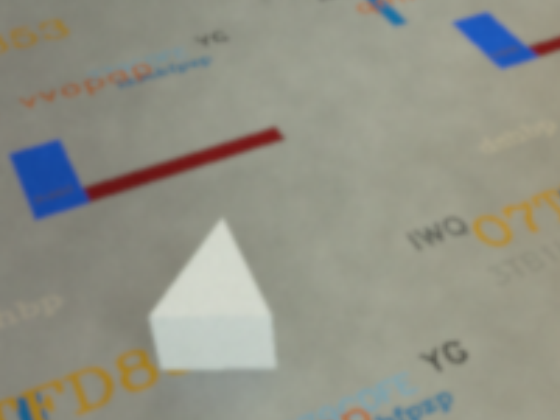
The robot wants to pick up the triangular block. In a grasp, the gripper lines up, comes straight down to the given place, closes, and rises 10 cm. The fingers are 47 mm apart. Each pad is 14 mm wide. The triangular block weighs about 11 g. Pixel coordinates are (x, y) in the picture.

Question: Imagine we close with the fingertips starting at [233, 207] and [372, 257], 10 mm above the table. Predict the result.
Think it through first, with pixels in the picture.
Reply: Way in: clear.
Between the pads: nothing. They close 8 mm to the side of it.
Answer: The fingers miss it, and close on air.
